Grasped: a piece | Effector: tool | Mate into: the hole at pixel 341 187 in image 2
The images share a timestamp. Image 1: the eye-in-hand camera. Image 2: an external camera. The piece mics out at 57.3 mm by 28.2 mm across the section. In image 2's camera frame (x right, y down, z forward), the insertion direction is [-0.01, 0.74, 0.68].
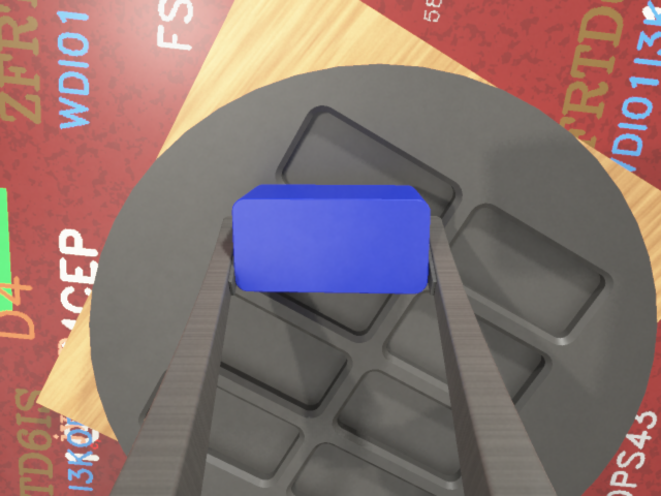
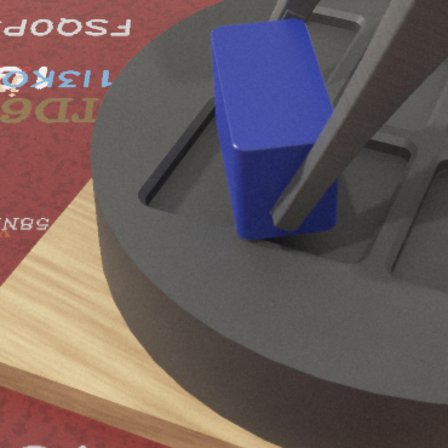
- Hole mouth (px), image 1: (315, 274)
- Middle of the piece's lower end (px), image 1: (334, 224)
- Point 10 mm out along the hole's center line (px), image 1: (315, 284)
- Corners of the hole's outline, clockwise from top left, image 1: (264, 201), (404, 279), (363, 342), (227, 269)
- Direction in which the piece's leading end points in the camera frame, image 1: [0.04, -0.21, 0.98]
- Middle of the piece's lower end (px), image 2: (272, 169)
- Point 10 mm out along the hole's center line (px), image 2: (343, 160)
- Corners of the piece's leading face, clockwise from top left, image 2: (214, 115), (303, 105), (338, 230), (238, 242)
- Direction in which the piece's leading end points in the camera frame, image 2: [0.04, 0.70, 0.71]
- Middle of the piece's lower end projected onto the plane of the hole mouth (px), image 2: (272, 177)
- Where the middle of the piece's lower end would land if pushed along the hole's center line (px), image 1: (334, 222)
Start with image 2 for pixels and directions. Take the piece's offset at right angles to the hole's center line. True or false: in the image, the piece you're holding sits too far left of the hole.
True
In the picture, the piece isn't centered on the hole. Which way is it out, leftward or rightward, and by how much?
Leftward, 20.6 mm
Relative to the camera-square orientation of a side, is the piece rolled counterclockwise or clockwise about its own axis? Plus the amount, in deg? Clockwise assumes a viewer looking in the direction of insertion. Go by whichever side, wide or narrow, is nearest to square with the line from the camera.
Counterclockwise, 8°
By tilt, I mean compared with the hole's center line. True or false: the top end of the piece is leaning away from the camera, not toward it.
False
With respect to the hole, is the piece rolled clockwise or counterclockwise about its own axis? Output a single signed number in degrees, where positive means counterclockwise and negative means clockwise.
30
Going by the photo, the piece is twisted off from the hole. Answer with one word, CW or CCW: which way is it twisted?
CCW
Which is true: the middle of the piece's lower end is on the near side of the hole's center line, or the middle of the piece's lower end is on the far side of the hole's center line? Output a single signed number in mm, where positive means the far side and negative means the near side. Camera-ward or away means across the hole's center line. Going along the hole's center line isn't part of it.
2.2
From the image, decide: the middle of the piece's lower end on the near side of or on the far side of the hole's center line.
Far side
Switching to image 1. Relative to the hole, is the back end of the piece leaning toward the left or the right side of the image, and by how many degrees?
Toward the left side, 3 degrees
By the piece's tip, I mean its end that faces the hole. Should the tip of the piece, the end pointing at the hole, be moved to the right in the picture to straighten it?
No
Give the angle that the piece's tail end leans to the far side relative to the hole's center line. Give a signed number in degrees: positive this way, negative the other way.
-3
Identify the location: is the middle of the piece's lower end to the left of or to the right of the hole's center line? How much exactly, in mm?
Right, 6.0 mm
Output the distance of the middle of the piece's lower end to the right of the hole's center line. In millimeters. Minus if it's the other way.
6.0
